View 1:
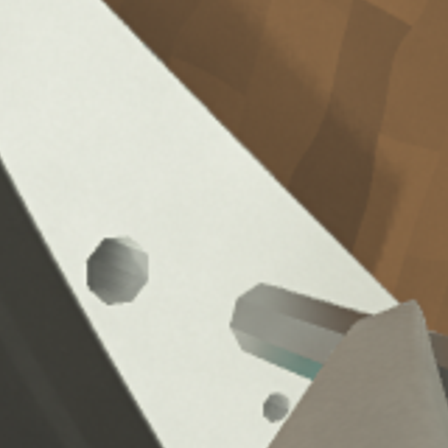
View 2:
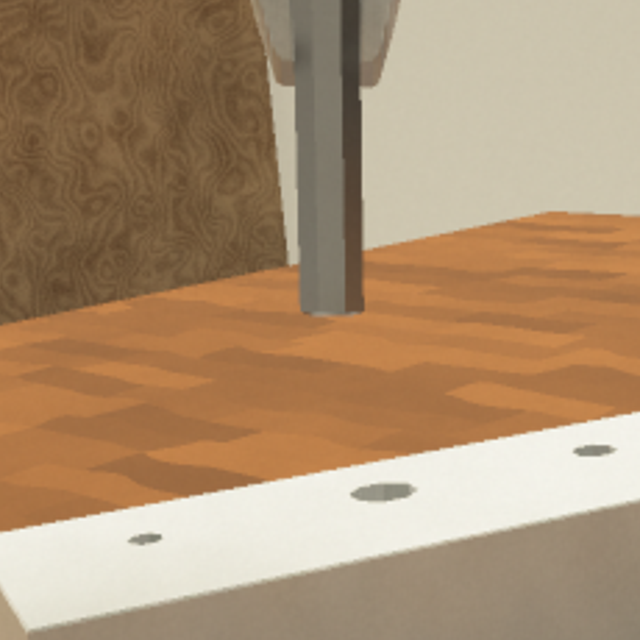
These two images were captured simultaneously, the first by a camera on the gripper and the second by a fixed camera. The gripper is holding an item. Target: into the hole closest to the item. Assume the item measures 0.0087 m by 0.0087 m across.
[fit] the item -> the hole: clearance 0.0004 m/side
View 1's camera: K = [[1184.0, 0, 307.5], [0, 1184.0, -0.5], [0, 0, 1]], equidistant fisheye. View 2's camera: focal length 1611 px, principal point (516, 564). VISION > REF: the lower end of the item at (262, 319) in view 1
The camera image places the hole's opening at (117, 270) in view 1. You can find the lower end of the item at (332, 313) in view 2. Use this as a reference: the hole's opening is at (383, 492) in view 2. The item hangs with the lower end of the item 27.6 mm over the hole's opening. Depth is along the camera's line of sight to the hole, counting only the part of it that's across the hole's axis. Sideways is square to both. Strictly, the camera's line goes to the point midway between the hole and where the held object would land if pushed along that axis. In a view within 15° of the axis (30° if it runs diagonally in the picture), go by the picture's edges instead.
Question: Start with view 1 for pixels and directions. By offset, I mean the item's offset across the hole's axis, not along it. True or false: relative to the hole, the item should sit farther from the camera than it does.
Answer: False
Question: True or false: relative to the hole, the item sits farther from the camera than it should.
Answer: True
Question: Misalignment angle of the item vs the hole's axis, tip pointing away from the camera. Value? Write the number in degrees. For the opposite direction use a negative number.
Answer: 6
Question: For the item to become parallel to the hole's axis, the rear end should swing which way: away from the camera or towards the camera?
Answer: Away
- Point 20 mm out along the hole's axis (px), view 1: (186, 296)
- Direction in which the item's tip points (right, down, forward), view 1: [-0.47, 0.08, 0.88]
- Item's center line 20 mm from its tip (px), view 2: (329, 163)
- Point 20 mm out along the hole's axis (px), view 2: (371, 357)
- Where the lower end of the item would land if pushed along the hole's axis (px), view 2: (350, 504)
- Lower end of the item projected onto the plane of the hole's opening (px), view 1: (159, 281)
